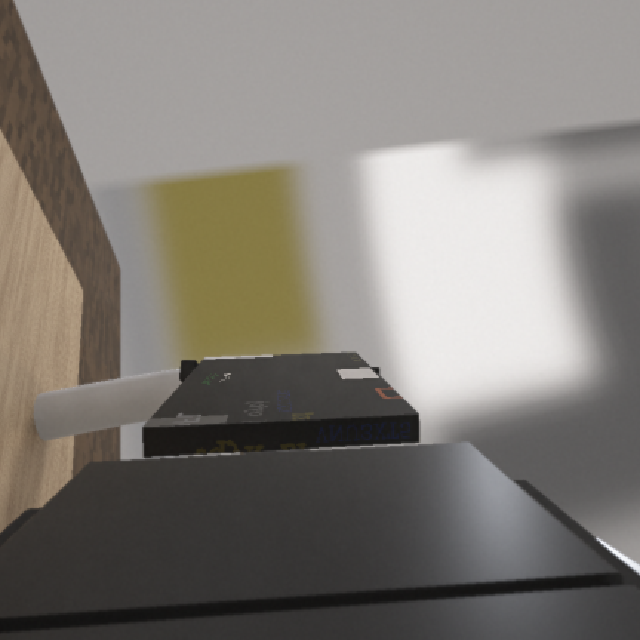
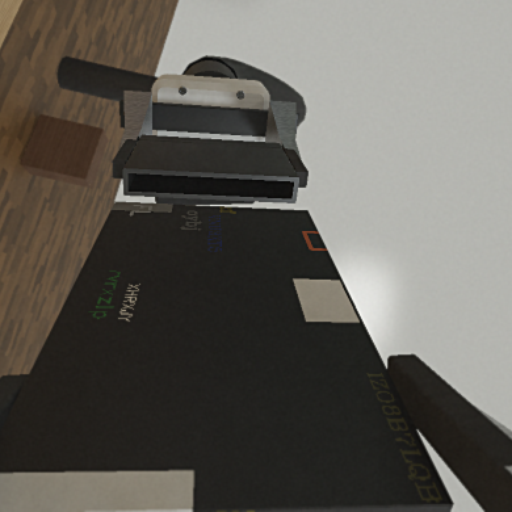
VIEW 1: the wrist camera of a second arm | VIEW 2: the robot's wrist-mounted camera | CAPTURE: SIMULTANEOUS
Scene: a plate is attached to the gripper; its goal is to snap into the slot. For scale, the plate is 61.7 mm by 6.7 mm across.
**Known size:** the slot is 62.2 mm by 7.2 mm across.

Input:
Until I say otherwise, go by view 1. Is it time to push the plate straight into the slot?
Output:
Yes. It's lined up and straight, so slide it straight in.

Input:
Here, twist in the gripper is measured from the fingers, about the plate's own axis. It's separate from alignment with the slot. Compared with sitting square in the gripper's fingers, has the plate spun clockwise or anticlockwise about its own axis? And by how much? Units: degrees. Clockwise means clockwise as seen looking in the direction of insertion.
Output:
4 degrees clockwise

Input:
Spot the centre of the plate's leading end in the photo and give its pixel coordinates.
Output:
[284, 435]

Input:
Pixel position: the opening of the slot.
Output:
[285, 483]

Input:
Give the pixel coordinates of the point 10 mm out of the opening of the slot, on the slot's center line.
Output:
[285, 461]

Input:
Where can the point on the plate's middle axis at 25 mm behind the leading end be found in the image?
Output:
[283, 405]

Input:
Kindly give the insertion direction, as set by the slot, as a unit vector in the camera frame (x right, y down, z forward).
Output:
[0.08, 0.01, -1.00]

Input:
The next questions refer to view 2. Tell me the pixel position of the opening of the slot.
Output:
[212, 186]

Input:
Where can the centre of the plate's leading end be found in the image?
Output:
[213, 215]

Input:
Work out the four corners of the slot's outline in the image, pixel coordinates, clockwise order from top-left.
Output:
[127, 173], [294, 181], [292, 199], [128, 191]

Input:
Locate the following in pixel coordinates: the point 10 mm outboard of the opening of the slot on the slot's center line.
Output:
[212, 196]

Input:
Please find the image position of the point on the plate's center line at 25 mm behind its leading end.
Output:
[213, 255]

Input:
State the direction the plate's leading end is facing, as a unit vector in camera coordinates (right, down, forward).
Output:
[-0.07, -0.40, 0.92]

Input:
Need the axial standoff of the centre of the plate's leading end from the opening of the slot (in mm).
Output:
24.8

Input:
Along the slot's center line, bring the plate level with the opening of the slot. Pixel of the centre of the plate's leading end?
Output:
[212, 186]

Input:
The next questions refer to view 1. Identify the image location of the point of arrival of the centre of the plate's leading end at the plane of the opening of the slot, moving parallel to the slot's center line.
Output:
[285, 482]
